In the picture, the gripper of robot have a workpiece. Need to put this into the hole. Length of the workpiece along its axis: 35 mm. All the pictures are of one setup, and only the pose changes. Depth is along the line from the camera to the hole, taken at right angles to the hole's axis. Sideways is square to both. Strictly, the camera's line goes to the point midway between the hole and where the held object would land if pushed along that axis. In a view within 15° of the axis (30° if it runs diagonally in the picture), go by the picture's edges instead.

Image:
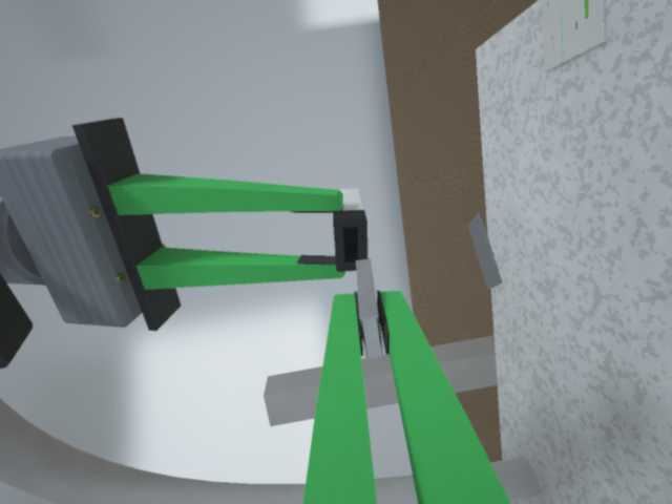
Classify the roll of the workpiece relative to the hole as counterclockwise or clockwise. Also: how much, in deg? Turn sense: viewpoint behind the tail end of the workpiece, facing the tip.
counterclockwise, 6°
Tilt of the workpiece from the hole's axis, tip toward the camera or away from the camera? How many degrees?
toward, 1°
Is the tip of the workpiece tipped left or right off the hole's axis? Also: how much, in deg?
right, 2°
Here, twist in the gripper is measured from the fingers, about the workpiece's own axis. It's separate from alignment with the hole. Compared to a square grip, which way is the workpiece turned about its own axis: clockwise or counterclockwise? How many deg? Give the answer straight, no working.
counterclockwise, 6°
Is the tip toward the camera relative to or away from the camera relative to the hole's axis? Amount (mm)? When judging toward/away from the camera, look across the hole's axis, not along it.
away, 4.6 mm
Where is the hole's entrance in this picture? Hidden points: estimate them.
[351, 246]

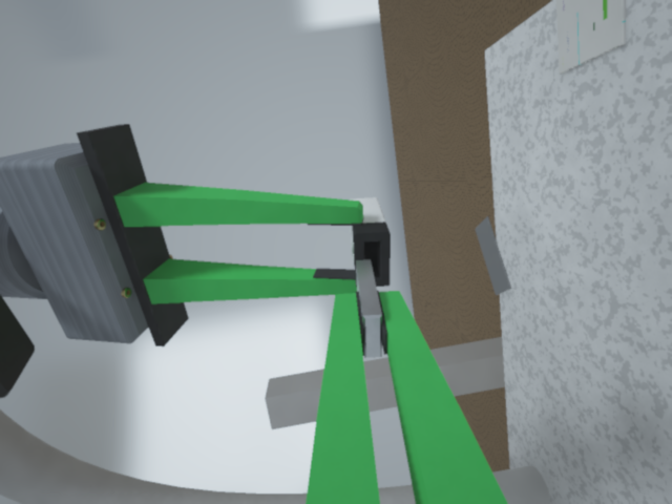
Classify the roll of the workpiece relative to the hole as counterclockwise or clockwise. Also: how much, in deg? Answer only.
0°
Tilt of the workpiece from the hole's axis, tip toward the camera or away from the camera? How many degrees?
0°
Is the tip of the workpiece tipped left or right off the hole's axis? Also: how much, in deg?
0°
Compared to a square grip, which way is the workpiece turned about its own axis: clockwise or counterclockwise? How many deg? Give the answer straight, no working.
0°
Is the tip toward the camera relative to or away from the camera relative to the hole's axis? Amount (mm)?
away, 1.9 mm
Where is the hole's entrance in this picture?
[372, 260]

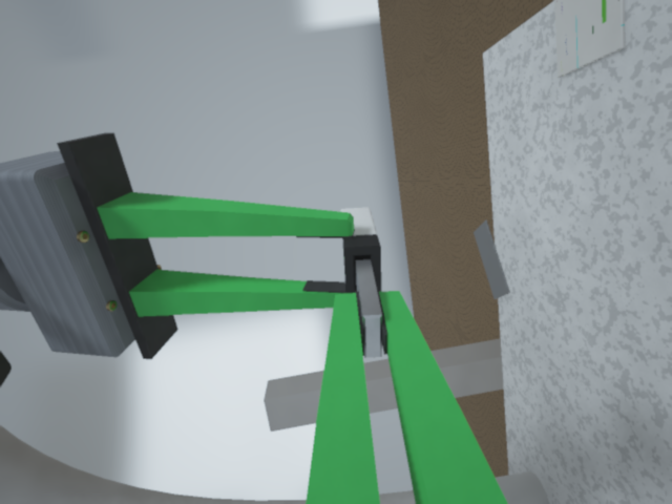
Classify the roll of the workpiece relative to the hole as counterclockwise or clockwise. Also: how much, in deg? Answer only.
0°
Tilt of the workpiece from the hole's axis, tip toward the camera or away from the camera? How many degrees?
0°
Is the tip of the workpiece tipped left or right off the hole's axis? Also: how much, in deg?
0°
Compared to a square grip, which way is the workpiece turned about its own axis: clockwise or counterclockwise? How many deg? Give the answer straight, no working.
0°
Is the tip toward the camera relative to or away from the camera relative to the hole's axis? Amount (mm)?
0.0 mm
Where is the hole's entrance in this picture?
[363, 275]

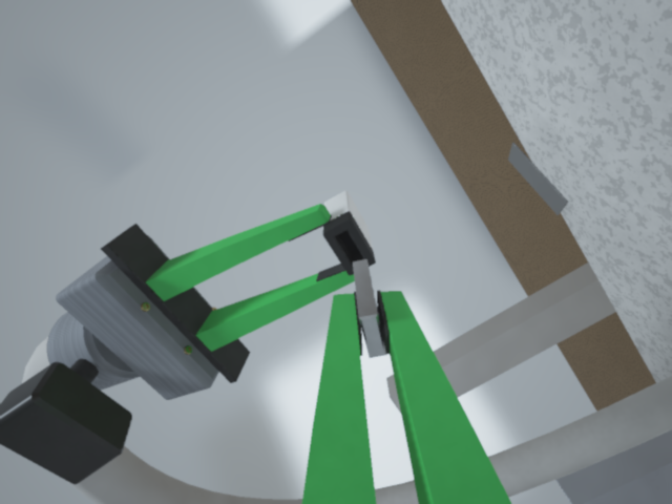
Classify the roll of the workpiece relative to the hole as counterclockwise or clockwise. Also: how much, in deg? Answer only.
clockwise, 16°
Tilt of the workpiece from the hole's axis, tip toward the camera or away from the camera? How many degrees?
0°
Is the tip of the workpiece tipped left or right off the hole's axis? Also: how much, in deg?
0°
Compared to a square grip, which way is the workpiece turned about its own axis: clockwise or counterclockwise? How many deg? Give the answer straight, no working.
counterclockwise, 10°
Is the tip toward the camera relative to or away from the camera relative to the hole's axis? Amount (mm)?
away, 1.0 mm
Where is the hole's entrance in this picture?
[349, 248]

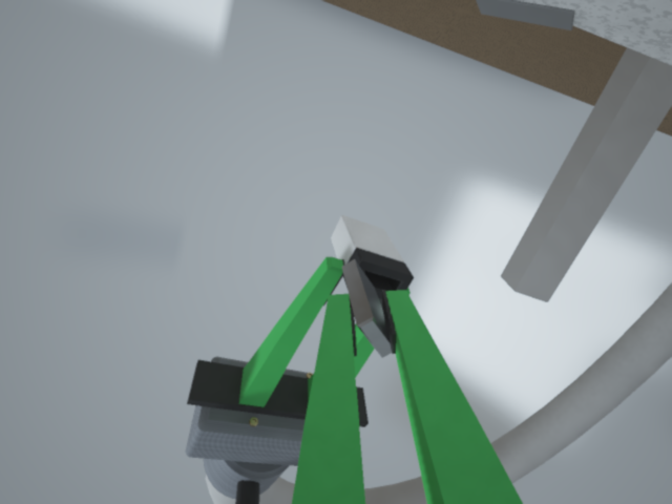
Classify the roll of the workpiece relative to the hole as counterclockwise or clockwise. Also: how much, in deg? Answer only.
clockwise, 35°
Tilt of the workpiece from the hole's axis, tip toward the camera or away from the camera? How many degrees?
away, 3°
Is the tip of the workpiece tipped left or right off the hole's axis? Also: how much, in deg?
right, 2°
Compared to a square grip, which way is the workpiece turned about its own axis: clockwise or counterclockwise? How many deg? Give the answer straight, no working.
counterclockwise, 28°
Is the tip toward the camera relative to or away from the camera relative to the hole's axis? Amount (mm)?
toward, 8.9 mm
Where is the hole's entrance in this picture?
[380, 283]

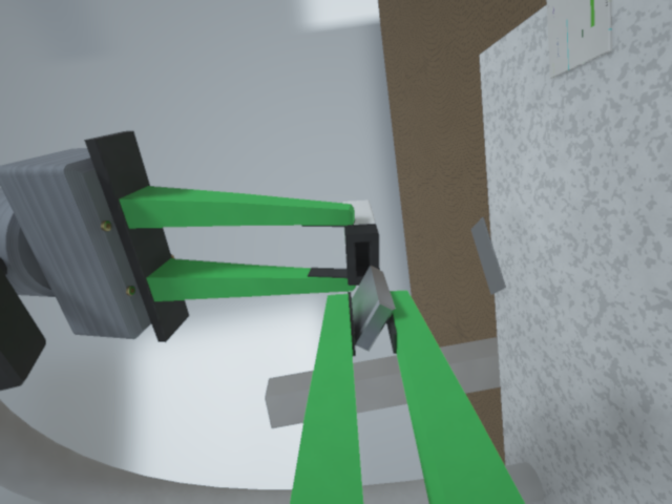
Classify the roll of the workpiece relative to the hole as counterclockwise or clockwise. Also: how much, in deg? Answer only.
clockwise, 31°
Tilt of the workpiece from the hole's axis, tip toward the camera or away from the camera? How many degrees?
away, 12°
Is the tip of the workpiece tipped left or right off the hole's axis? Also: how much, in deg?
0°
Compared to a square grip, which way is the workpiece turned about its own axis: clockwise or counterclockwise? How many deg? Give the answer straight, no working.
clockwise, 31°
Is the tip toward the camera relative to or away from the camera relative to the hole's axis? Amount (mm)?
away, 2.0 mm
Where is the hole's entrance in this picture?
[363, 260]

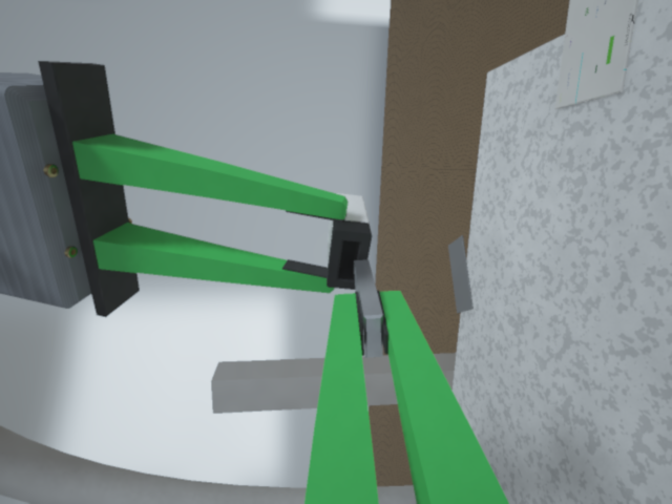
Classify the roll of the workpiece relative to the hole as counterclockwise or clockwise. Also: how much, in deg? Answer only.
counterclockwise, 11°
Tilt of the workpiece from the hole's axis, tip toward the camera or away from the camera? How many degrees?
away, 1°
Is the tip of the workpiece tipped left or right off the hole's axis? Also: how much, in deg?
left, 2°
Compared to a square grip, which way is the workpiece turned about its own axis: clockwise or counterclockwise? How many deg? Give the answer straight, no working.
0°
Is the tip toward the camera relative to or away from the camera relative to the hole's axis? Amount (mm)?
away, 7.2 mm
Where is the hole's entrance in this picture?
[348, 261]

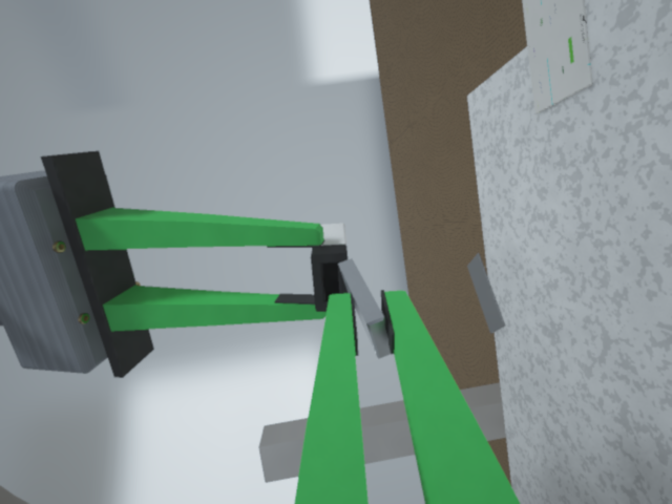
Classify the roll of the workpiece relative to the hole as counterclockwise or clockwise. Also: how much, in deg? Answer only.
counterclockwise, 14°
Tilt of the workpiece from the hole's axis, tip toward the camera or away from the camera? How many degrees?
toward, 10°
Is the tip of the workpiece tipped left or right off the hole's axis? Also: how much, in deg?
left, 13°
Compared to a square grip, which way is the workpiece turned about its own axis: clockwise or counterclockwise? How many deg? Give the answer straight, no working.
counterclockwise, 13°
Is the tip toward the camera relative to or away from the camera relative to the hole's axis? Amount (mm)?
toward, 3.5 mm
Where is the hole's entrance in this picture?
[331, 283]
